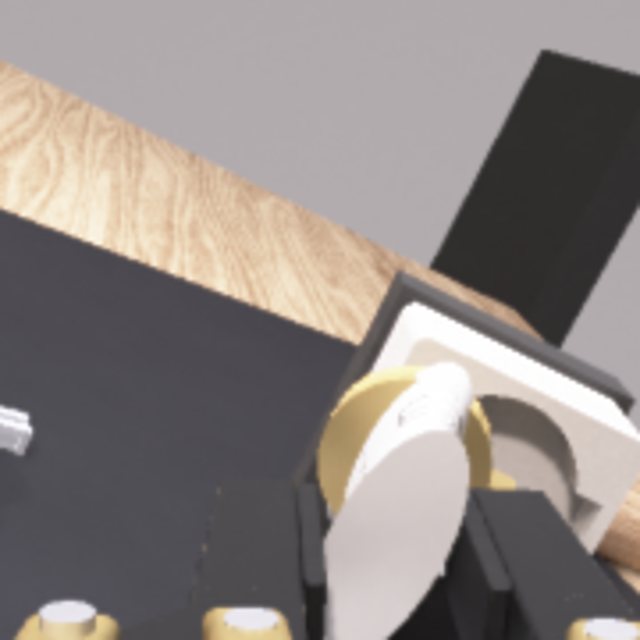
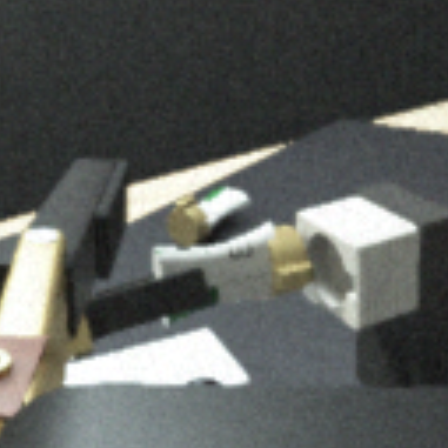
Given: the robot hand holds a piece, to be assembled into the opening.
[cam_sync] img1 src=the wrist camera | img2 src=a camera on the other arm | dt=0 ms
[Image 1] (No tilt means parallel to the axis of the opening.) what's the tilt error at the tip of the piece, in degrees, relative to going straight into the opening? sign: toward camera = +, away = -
-5°
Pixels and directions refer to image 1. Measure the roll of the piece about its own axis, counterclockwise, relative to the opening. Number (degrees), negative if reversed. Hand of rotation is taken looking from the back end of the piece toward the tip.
-1
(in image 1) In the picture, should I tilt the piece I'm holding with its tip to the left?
Yes
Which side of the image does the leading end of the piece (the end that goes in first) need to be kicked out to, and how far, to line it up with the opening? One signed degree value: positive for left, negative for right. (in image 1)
5°
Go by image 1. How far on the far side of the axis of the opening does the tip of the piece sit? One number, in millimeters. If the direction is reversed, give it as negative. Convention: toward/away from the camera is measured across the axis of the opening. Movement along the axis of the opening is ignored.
-10.2
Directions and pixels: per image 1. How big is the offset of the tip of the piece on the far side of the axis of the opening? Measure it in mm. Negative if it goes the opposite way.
-10.2
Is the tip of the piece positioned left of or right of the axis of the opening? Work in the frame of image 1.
Left
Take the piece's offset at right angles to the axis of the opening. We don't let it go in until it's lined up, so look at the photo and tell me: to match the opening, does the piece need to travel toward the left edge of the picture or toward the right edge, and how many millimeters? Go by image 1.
Toward the right edge, 9.2 mm
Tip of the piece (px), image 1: [408, 446]
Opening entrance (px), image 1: [487, 483]
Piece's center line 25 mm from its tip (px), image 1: [398, 490]
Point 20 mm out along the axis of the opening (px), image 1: [504, 527]
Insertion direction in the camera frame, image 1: [-0.01, -0.35, 0.94]
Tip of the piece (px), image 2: [296, 257]
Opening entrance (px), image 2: [326, 269]
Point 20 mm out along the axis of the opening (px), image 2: [275, 285]
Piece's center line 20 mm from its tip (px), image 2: [243, 269]
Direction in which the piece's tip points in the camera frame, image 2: [0.93, -0.19, 0.31]
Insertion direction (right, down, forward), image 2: [0.88, -0.22, 0.42]
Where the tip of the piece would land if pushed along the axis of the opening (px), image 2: [306, 254]
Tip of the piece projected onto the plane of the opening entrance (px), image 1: [407, 438]
